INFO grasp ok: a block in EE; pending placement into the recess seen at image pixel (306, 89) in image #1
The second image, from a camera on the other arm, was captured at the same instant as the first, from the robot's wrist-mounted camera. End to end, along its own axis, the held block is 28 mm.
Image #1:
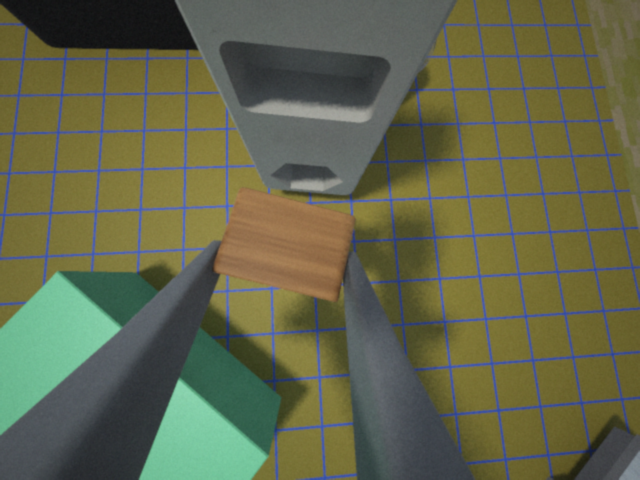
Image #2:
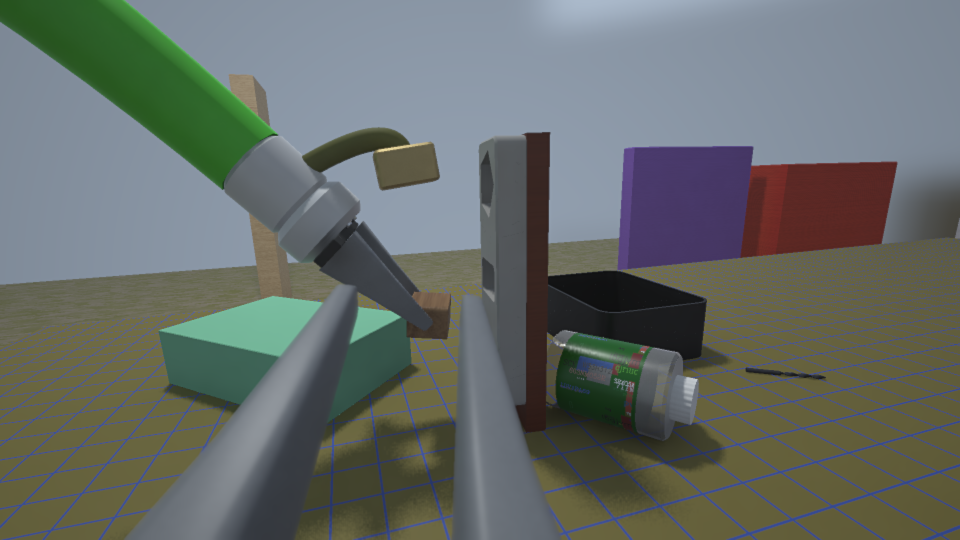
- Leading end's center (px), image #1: [298, 211]
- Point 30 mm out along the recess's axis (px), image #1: [297, 193]
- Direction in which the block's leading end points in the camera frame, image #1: [0.23, -0.95, 0.22]
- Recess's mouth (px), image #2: [488, 278]
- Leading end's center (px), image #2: [449, 315]
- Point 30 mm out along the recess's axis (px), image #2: [445, 281]
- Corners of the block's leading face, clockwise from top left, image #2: [451, 293], [450, 320], [447, 339], [448, 309]
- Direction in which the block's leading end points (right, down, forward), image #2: [1.00, 0.05, 0.00]
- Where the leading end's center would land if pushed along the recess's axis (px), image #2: [488, 312]
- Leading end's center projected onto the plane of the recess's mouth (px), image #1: [304, 138]

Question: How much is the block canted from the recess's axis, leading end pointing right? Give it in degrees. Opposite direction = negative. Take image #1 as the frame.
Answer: 10

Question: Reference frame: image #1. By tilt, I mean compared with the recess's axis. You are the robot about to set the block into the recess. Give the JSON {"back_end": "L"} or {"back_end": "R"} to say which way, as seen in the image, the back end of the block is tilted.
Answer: {"back_end": "L"}

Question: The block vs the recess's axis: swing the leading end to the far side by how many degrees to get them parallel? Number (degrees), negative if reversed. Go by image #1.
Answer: -4

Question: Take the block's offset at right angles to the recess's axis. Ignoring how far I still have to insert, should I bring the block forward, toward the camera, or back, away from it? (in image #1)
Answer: I should bring it forward.

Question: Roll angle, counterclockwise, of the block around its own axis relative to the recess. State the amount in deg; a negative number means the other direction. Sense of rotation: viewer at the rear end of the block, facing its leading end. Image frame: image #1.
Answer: -1

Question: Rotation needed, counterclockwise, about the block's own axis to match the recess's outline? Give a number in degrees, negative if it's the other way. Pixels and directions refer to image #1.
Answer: 1

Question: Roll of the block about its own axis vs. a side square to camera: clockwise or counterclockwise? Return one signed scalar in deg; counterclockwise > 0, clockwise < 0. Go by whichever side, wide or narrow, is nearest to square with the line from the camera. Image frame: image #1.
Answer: 5
